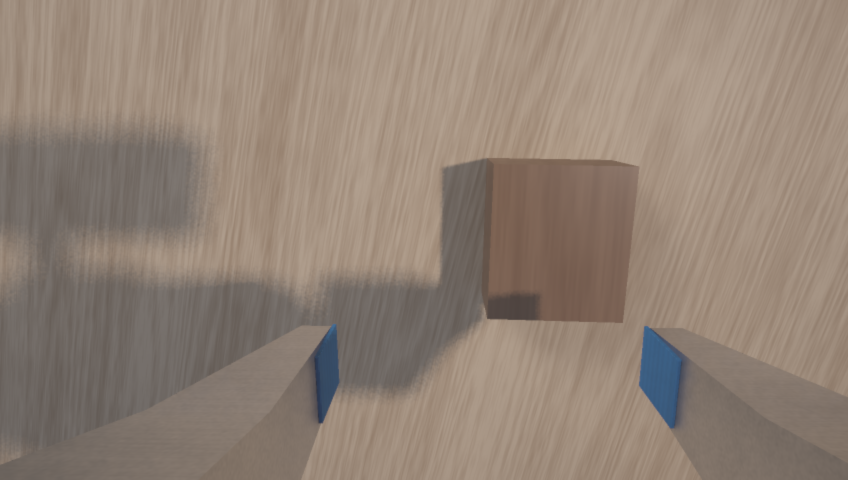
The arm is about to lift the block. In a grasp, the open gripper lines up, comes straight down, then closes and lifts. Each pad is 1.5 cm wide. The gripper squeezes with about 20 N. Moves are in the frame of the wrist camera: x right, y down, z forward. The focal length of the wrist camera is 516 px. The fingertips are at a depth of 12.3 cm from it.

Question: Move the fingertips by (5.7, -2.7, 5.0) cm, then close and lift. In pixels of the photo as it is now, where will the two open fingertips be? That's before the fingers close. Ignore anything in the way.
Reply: (530, 241) and (748, 241)

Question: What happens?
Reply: A finger hits the block on the way in.
